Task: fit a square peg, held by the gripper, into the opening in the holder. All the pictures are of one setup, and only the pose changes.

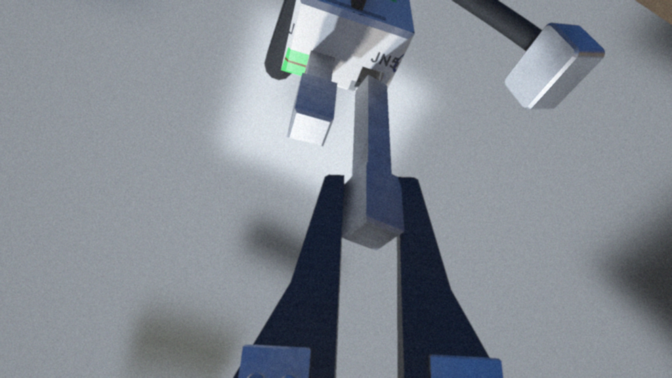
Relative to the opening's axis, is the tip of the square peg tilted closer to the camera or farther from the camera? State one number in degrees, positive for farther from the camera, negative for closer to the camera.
-1
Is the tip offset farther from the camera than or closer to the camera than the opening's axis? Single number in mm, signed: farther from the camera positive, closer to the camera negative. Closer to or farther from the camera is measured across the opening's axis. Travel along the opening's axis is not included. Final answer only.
+1
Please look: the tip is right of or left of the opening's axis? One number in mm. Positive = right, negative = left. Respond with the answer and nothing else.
+1
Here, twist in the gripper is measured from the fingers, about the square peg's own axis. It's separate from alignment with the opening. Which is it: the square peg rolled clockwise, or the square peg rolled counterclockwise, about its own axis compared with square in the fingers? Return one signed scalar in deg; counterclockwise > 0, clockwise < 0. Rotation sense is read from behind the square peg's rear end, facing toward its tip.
-32
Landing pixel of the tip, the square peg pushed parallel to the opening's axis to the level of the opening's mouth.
[371, 83]
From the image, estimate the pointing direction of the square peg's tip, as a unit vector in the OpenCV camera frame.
[0.06, -0.77, 0.64]

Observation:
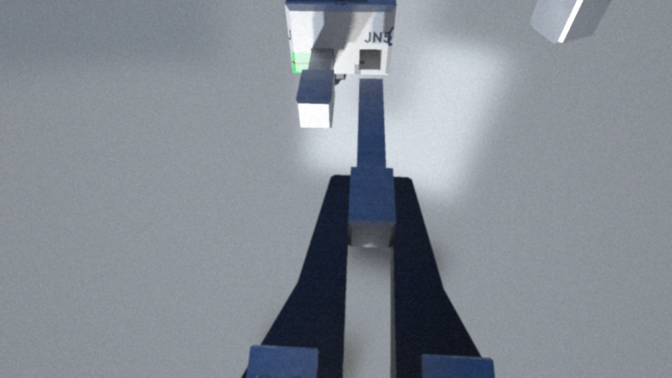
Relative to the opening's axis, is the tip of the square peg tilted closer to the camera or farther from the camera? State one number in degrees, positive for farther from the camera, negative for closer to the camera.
0
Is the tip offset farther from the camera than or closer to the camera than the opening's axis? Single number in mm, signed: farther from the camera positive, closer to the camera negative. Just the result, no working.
0
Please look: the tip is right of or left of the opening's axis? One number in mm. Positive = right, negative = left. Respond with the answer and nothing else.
0
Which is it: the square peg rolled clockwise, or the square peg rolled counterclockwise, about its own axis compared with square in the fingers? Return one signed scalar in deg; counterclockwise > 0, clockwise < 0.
0
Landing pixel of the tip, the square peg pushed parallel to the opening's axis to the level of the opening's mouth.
[370, 59]
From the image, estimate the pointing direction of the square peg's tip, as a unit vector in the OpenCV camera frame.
[0.06, -0.77, 0.64]

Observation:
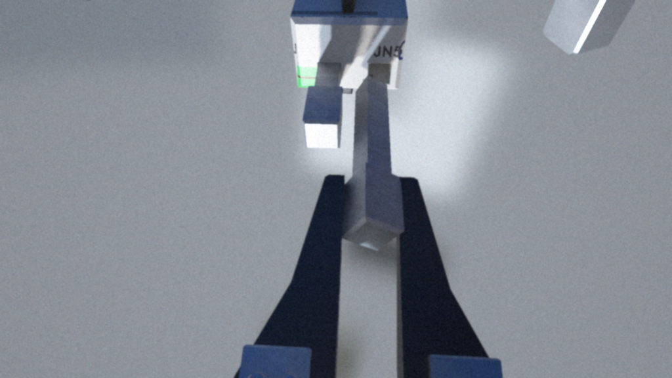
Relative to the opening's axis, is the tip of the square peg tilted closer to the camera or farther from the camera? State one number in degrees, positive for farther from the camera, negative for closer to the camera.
0
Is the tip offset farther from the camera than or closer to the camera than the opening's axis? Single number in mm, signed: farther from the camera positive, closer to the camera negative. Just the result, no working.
0
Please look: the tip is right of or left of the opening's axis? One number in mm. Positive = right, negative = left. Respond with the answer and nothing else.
-3
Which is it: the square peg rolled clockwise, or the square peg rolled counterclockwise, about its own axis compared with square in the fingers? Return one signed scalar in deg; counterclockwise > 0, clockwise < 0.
-30
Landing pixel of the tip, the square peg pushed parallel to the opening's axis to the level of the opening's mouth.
[371, 74]
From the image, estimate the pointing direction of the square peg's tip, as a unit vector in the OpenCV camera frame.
[0.06, -0.77, 0.64]

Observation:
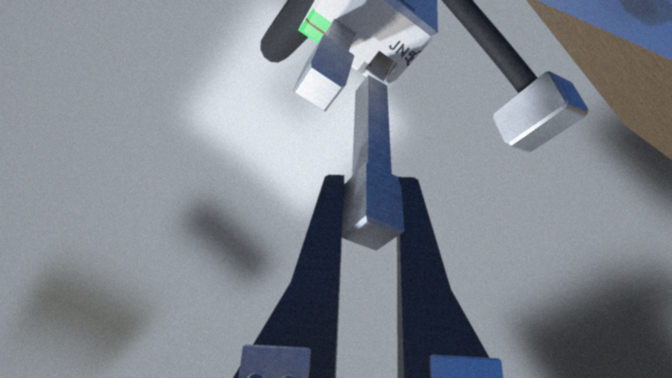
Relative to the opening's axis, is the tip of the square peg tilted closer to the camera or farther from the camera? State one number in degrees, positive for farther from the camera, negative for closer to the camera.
-3
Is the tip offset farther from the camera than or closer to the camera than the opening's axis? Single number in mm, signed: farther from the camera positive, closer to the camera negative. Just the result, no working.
+6
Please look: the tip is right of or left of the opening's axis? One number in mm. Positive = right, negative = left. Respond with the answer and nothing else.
-3
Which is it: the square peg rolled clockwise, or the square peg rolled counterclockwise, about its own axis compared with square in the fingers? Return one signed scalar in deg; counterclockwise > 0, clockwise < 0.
-32
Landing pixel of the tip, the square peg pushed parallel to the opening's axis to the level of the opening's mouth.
[373, 77]
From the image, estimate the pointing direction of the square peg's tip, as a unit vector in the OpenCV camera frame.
[0.06, -0.77, 0.64]

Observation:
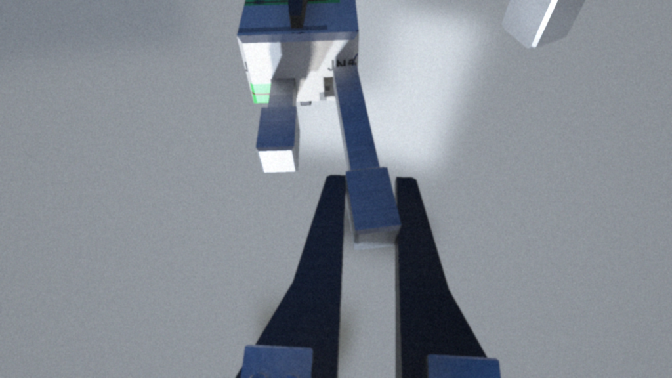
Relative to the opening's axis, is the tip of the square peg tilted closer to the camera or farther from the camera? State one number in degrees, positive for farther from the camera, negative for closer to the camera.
-4
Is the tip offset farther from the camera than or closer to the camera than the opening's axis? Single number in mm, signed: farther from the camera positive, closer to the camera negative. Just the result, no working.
-7
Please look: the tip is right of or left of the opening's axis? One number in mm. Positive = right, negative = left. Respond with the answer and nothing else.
+4
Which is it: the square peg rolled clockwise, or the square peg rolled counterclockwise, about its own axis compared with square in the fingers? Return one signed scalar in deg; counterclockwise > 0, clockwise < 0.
-1
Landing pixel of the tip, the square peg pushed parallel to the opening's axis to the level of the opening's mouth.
[344, 71]
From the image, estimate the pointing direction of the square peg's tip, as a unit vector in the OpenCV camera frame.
[-0.12, -0.84, 0.53]

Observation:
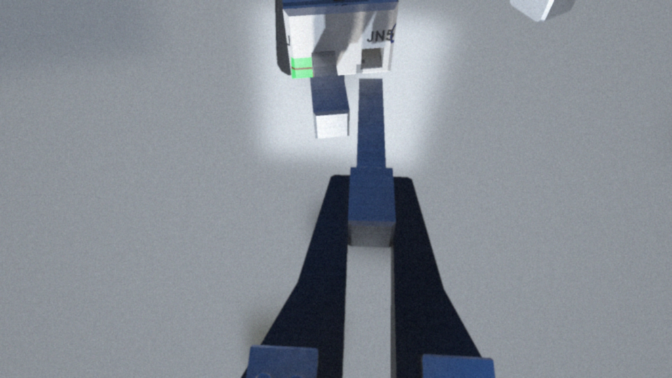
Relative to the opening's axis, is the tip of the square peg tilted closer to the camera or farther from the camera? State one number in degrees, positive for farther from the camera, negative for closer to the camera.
+5
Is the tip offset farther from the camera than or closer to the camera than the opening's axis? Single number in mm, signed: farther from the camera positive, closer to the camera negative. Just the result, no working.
+1
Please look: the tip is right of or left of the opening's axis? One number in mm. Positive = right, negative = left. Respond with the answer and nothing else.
-4
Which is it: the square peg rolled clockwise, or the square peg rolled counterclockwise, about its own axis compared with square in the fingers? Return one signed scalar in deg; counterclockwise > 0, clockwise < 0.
+1
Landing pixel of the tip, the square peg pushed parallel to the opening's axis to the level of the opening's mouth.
[364, 62]
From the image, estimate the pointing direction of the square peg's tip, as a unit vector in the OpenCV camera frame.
[0.06, -0.77, 0.64]

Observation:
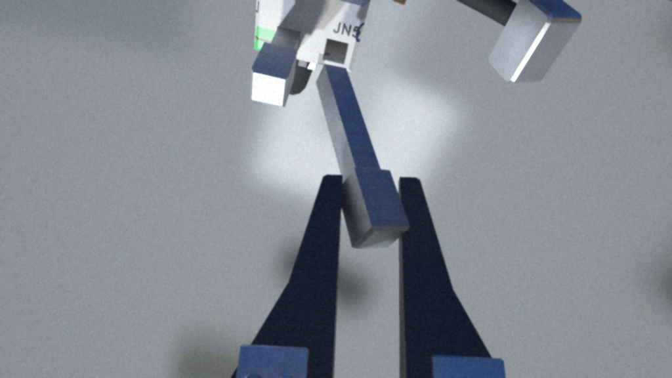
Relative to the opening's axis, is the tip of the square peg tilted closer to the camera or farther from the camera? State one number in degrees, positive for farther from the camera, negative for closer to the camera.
-9
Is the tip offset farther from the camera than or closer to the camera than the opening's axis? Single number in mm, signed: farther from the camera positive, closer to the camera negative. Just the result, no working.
-2
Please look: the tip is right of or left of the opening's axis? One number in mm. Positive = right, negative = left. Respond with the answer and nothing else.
0
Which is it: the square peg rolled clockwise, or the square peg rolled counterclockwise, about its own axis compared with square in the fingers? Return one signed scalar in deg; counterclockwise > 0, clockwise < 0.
-25
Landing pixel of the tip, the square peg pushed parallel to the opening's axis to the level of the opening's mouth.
[335, 48]
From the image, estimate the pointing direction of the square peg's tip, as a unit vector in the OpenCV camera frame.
[-0.22, -0.84, 0.50]

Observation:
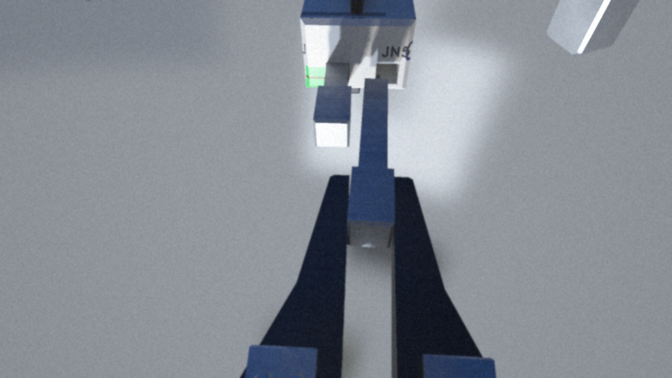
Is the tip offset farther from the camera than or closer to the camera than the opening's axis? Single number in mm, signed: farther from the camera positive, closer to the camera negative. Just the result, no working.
-2
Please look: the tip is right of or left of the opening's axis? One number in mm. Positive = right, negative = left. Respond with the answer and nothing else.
-5
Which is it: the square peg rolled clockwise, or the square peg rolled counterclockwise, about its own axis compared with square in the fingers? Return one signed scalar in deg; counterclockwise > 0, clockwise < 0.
0
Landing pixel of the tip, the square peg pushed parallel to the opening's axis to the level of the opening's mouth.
[375, 71]
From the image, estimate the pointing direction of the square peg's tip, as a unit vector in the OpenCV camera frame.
[0.09, -0.77, 0.63]
